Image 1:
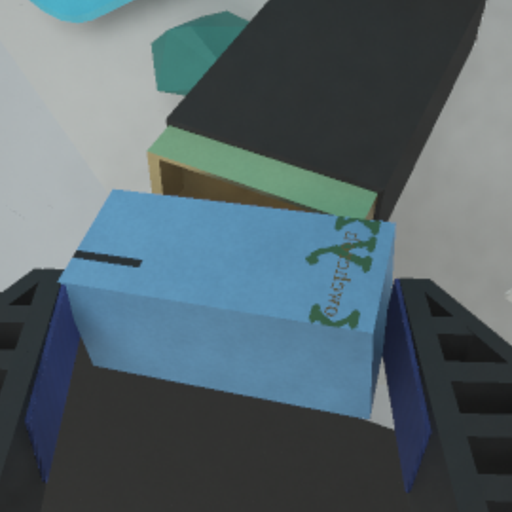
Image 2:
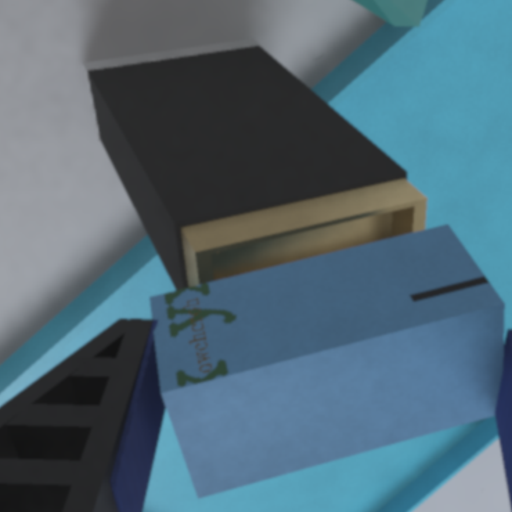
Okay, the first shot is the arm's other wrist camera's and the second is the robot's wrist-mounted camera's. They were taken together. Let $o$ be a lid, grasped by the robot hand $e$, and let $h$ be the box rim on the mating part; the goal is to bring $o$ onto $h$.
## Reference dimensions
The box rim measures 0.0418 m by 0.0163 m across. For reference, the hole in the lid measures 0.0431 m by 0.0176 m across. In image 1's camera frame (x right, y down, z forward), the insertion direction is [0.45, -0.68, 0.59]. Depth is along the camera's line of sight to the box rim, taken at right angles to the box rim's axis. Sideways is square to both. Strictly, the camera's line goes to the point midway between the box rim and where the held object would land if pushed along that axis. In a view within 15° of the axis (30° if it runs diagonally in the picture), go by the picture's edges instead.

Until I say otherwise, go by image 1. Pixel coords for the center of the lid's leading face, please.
(253, 250)

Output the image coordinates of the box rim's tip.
(248, 217)

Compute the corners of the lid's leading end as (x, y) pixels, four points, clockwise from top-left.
(113, 187), (396, 221), (390, 312), (139, 273)

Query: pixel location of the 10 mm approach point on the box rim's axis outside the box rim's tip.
(224, 255)

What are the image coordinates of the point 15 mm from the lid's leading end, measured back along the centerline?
(227, 318)

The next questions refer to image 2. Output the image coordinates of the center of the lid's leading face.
(311, 312)

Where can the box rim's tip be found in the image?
(318, 264)

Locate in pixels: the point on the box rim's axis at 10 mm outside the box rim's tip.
(342, 295)

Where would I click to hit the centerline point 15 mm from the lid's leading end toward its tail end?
(334, 373)

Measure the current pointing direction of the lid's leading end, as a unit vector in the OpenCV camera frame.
[-0.25, -0.58, 0.78]

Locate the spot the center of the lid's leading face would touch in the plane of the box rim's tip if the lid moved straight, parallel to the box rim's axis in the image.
(290, 284)

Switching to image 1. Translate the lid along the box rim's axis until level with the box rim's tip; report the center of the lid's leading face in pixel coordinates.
(274, 216)

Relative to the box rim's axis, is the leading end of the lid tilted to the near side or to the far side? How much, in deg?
5° to the far side

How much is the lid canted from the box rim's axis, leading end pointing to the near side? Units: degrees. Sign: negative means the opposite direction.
-5

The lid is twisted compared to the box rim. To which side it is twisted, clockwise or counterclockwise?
Counterclockwise

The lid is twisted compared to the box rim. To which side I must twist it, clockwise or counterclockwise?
Clockwise

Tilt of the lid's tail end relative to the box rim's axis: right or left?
right

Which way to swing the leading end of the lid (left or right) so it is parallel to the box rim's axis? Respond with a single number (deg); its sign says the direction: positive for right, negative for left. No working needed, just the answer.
9

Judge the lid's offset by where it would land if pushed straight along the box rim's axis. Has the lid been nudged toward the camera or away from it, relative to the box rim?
Toward it

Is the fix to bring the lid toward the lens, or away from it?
Away from the lens, 4 mm.

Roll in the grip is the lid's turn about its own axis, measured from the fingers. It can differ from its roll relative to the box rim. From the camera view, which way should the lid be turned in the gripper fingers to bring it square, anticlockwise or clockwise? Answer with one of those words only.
clockwise

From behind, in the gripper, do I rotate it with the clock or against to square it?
with

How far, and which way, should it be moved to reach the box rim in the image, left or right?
4 mm left
